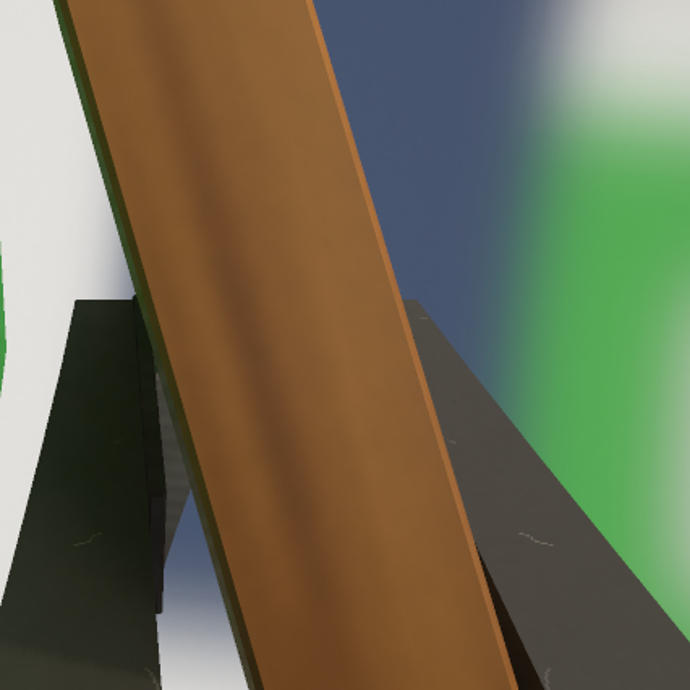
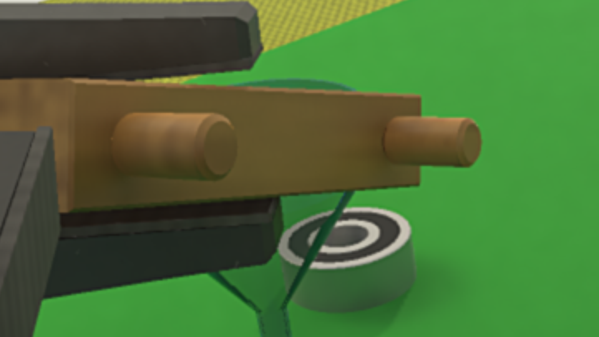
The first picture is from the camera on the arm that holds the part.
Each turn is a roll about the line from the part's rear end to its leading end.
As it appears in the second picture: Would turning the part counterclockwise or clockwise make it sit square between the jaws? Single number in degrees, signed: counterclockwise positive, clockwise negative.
16

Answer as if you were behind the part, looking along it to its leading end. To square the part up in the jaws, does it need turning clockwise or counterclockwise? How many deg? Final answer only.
clockwise, 16°
